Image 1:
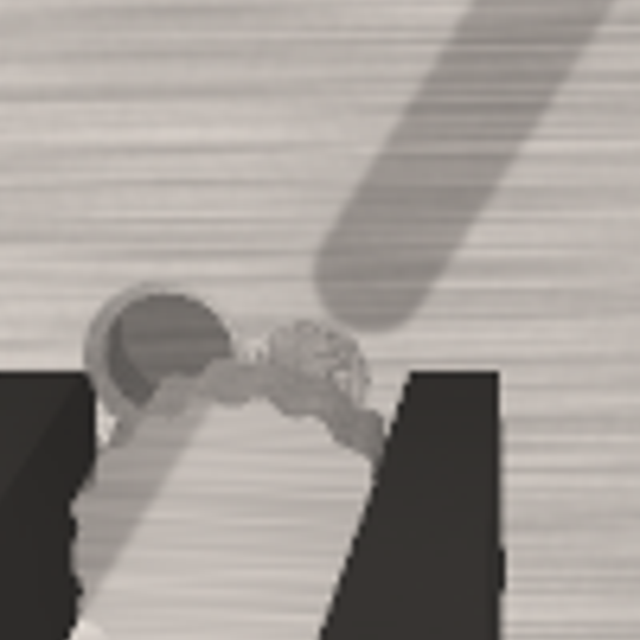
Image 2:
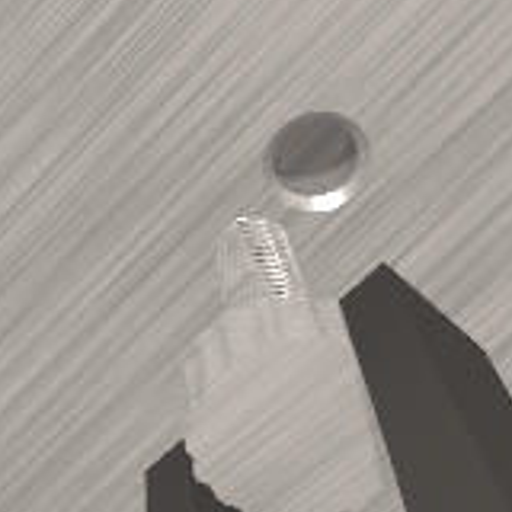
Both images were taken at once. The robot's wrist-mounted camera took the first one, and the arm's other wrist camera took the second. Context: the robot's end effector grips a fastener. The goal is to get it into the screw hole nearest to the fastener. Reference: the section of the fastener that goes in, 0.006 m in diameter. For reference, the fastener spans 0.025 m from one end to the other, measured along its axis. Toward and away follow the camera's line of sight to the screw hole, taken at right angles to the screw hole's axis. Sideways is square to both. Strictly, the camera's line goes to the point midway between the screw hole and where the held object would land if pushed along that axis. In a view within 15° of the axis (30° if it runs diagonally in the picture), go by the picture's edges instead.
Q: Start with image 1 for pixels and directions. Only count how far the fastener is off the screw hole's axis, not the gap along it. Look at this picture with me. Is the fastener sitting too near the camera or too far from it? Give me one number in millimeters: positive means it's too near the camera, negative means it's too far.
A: +4 mm

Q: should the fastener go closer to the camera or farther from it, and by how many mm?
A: farther from the camera, 4 mm

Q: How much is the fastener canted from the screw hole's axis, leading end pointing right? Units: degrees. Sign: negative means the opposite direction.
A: -1
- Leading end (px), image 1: (311, 376)
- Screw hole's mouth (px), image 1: (166, 360)
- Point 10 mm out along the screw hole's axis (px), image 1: (126, 423)
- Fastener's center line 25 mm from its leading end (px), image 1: (239, 557)
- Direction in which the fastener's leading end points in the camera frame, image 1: [-0.01, -0.33, 0.95]
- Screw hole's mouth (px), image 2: (317, 162)
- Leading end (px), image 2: (251, 248)
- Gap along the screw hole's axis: 3 mm
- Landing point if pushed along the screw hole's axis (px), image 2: (246, 232)
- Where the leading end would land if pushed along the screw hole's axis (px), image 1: (320, 358)
